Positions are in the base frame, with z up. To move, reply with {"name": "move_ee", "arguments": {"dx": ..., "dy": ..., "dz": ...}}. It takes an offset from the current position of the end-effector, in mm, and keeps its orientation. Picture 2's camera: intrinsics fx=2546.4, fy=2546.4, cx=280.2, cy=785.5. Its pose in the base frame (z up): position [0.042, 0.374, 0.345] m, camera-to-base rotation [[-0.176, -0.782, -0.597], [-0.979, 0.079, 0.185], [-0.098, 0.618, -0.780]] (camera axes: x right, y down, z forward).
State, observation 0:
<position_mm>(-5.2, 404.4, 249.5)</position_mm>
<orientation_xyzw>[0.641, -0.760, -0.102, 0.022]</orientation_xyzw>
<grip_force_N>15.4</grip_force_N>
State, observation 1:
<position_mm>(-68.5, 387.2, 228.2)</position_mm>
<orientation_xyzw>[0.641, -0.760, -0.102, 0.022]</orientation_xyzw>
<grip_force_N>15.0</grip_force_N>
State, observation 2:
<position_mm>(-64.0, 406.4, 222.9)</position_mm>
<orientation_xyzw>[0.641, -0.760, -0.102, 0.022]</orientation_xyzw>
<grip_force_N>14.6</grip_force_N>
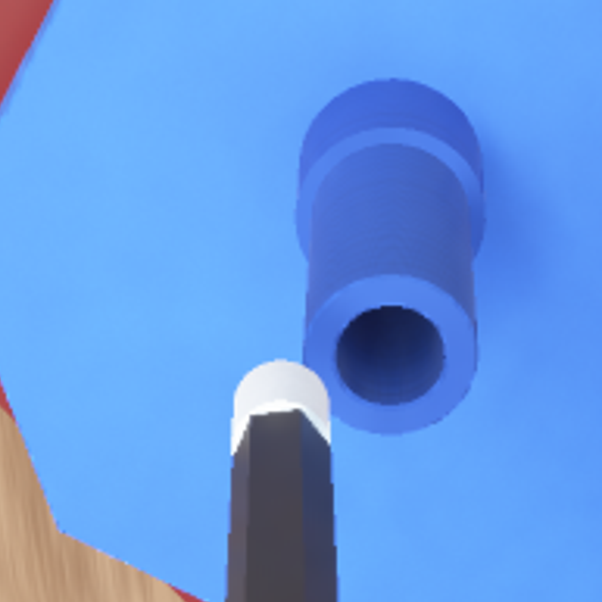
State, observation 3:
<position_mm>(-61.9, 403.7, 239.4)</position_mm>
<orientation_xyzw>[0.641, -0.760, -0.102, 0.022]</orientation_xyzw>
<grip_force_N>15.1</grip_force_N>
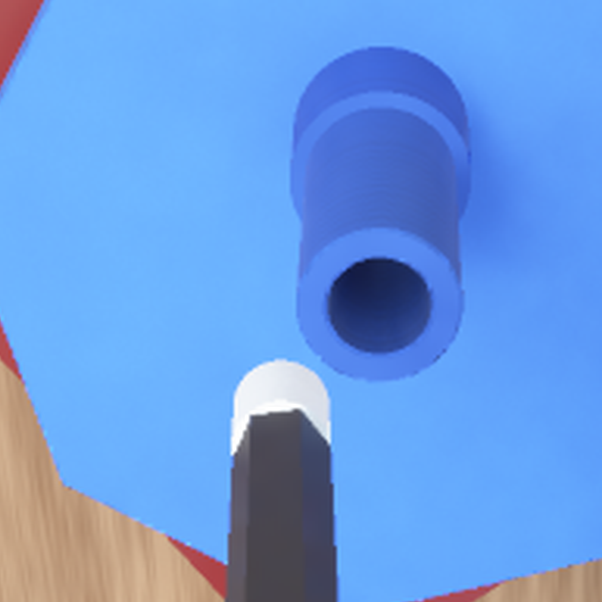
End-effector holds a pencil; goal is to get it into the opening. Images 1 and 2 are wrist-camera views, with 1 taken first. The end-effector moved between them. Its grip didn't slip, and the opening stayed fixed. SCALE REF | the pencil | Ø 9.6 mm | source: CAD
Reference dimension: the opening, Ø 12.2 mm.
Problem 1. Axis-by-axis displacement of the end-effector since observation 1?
(6.6, 16.5, 11.2)
